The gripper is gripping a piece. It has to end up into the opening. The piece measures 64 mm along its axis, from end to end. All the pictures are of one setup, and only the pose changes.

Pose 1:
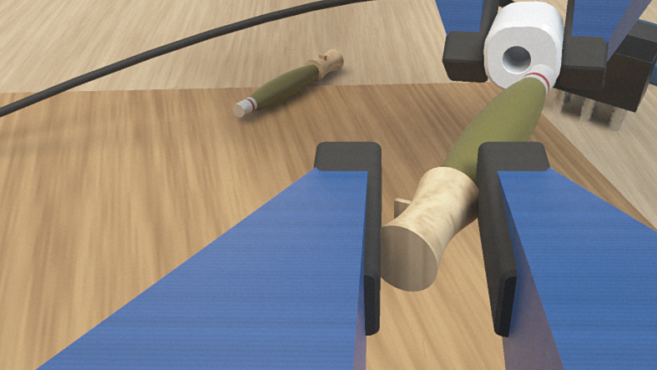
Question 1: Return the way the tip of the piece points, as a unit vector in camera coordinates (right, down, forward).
[0.46, -0.42, 0.78]

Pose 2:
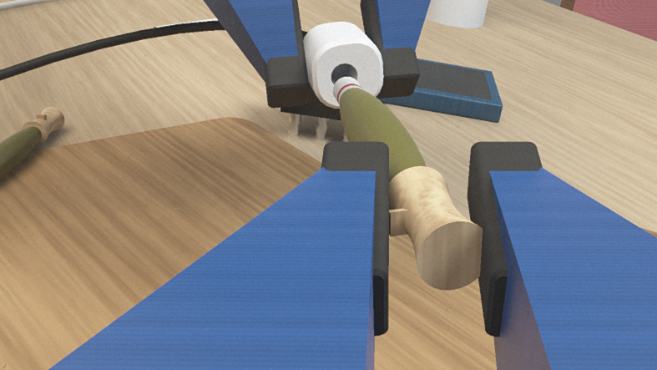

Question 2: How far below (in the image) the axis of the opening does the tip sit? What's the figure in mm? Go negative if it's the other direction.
-1

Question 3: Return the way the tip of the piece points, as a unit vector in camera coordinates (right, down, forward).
[-0.22, -0.38, 0.90]

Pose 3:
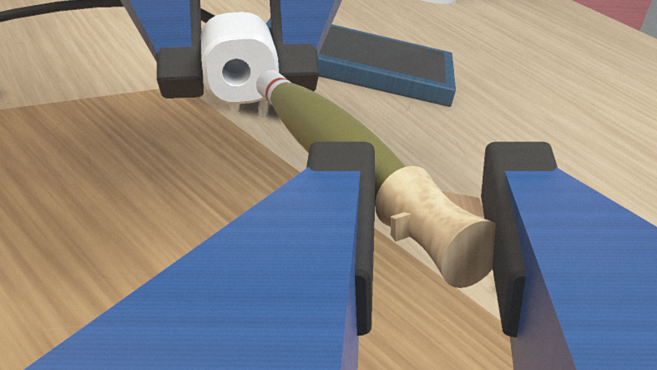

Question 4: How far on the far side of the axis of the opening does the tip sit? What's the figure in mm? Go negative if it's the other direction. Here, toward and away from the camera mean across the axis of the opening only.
-1

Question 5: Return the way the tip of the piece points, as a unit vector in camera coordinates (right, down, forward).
[-0.49, -0.40, 0.77]

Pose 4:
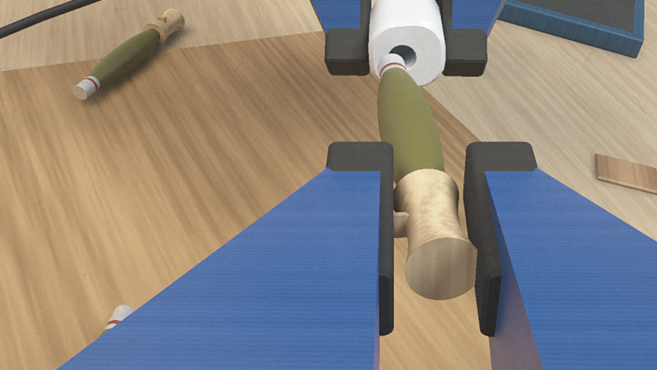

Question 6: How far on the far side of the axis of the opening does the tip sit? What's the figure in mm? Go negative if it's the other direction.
0

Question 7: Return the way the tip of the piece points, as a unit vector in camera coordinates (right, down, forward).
[-0.07, -0.48, 0.88]

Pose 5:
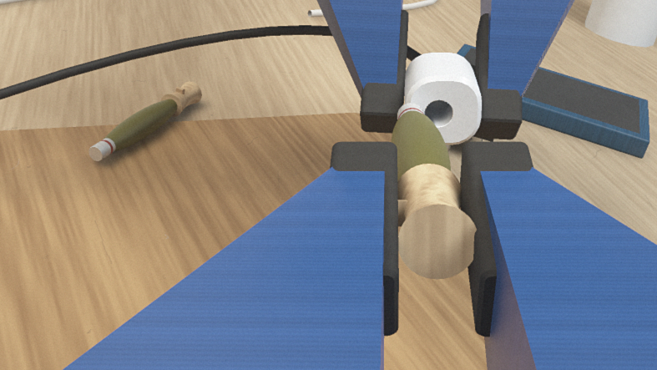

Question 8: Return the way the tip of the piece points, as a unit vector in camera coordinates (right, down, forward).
[0.01, -0.27, 0.96]
